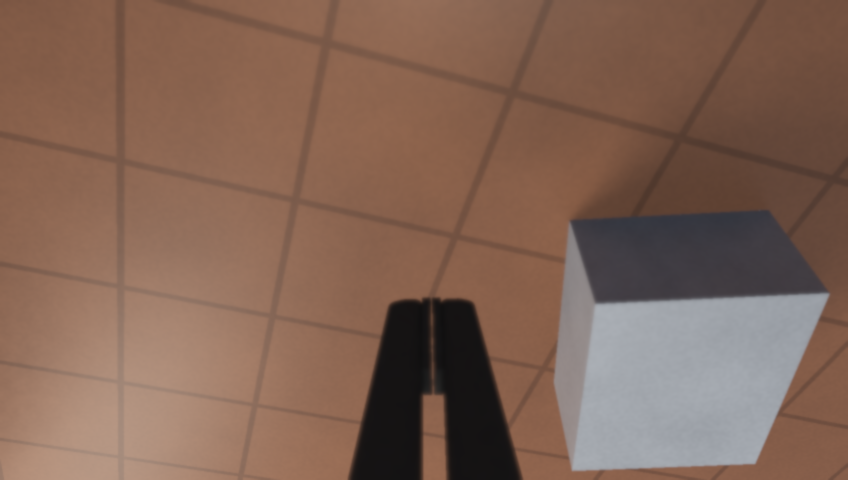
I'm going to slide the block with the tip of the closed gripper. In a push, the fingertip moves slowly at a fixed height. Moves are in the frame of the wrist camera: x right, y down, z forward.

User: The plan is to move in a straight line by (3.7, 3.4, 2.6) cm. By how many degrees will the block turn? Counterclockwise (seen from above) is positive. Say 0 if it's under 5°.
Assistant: 26
